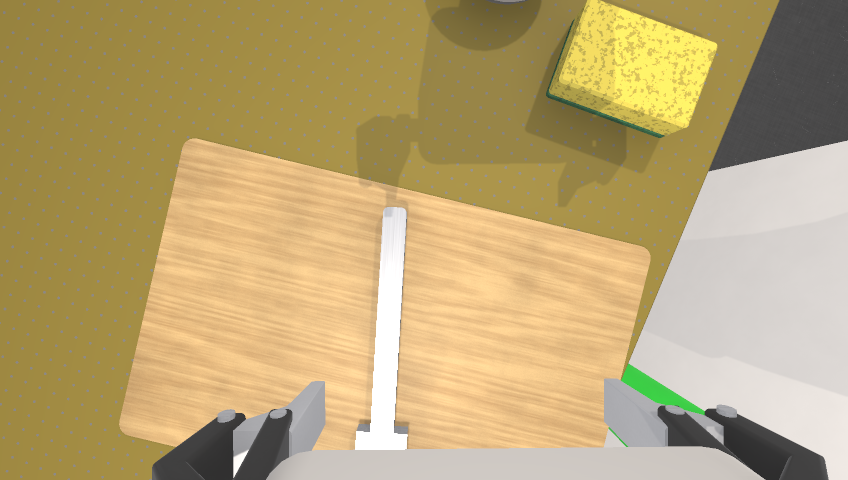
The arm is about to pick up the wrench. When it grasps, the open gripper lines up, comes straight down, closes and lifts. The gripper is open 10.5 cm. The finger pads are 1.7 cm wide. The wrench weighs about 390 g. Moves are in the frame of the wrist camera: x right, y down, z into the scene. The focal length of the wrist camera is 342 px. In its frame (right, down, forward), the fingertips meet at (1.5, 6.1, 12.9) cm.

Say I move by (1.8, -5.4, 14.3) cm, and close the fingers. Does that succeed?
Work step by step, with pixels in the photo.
Open fingertips: (399, 249) and (531, 248)
Their height above the table: 0.7 cm
Way in: a finger hits the wrench at (392, 260).
Answer: No.

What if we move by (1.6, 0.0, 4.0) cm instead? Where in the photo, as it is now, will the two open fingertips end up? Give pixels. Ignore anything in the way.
(381, 364) and (594, 362)

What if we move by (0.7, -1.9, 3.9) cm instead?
(362, 326) and (575, 324)
